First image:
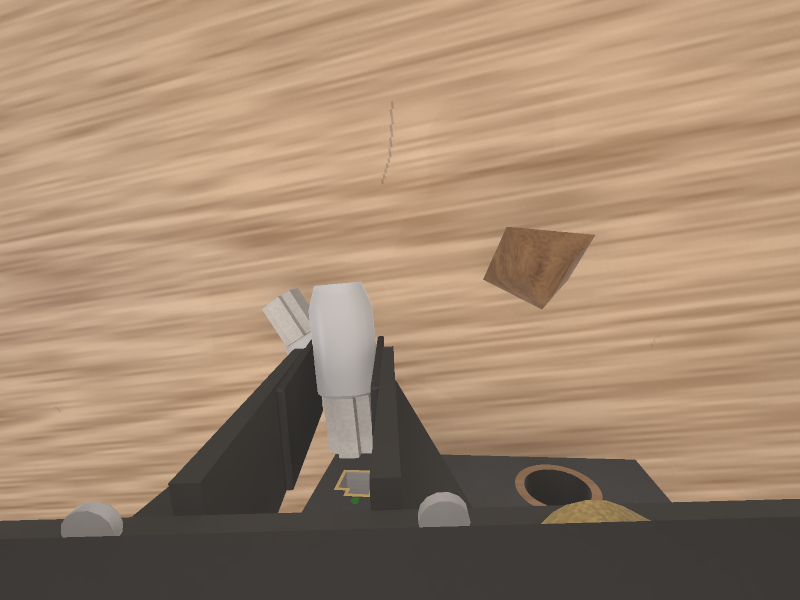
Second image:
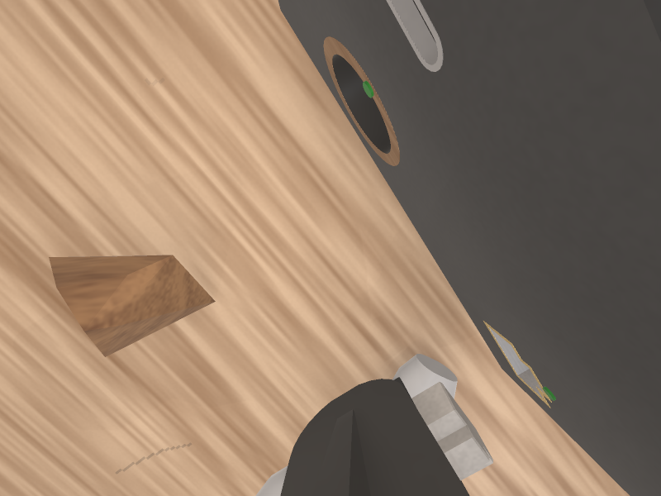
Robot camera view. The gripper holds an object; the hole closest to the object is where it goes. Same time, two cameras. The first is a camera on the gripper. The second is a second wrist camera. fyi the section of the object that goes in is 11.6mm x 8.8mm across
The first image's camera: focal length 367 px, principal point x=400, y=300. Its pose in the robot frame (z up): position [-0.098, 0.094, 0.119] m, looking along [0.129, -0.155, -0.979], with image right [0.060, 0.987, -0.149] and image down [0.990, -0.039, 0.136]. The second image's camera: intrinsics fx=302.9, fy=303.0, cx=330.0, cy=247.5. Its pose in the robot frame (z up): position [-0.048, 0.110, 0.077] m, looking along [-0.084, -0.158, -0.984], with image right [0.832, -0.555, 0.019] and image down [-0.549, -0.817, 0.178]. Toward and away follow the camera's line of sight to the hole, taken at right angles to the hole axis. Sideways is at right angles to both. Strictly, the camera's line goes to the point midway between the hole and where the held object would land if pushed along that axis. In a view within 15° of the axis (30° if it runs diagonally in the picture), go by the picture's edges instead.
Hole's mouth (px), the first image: x=363, y=480
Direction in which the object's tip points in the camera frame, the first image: [0.10, 0.99, 0.07]
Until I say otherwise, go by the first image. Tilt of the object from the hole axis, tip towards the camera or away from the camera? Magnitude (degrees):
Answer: Towards, 4°
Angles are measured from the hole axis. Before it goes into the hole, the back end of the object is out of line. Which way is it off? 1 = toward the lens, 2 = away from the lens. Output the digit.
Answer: 2
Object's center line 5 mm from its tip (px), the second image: x=440, y=434
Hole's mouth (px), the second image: x=514, y=361
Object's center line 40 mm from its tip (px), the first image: x=338, y=292
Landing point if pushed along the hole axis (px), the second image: x=535, y=379
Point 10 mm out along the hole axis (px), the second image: x=465, y=390
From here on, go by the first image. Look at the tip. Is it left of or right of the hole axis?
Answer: Left
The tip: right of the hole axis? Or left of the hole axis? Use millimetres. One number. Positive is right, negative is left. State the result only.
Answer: -1
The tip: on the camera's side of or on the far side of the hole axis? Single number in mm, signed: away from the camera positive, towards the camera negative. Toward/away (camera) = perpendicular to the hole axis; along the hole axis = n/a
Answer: -5
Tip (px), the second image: x=466, y=419
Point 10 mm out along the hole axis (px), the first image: x=361, y=446
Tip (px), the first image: x=355, y=447
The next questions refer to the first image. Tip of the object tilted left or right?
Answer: Right
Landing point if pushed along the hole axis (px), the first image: x=359, y=493
